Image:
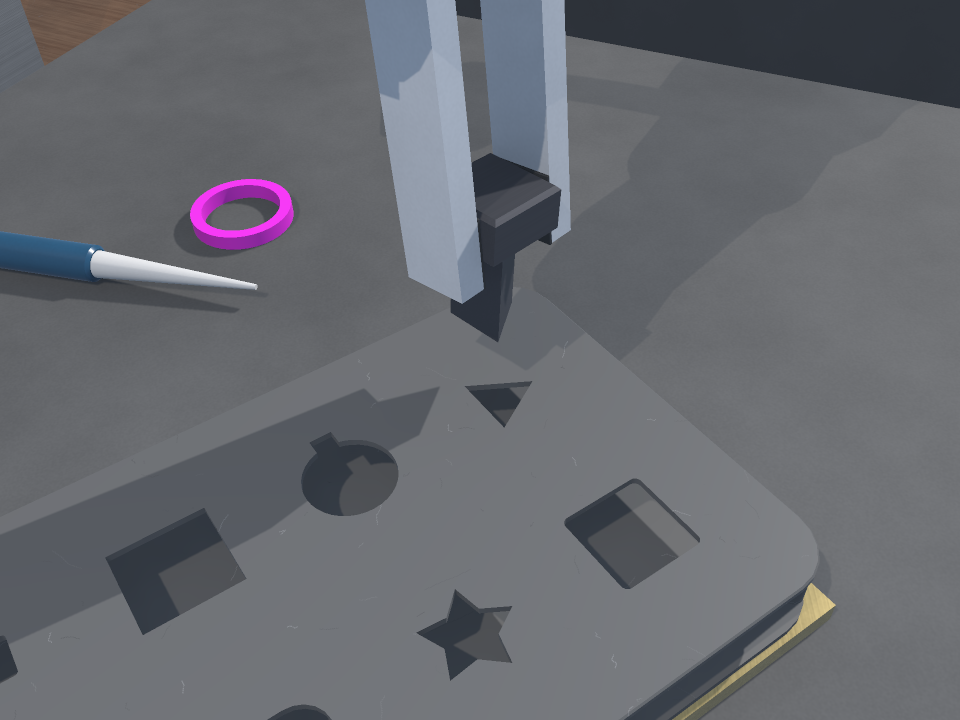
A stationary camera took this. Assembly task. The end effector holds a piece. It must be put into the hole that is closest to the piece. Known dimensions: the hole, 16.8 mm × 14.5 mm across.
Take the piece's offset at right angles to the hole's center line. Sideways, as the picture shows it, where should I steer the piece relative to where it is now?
Further right
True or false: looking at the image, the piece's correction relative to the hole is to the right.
True
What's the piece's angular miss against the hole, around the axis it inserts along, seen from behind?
12 degrees counterclockwise
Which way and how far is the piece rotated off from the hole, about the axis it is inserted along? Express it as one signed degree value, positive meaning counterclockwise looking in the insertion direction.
+12°
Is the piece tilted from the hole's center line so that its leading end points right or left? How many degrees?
Left, 3°
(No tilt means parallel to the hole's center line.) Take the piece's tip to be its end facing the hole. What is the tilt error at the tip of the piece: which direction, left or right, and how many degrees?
Left, 3°
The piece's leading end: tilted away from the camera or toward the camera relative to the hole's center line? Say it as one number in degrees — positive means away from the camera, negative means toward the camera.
-2
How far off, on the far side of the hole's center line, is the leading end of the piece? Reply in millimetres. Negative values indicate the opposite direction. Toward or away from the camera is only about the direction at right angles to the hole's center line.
10
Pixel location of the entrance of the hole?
(500, 397)
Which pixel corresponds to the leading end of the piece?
(486, 318)
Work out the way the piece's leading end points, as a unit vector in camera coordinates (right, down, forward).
[-0.03, 0.74, 0.67]
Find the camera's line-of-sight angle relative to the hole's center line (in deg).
43°
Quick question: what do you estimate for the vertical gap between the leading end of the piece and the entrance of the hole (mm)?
17 mm
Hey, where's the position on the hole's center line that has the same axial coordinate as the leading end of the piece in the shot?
(499, 347)
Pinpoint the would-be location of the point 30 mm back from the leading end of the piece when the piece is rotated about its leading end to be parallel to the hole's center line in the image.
(483, 214)
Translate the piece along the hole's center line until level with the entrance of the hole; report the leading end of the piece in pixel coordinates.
(488, 369)
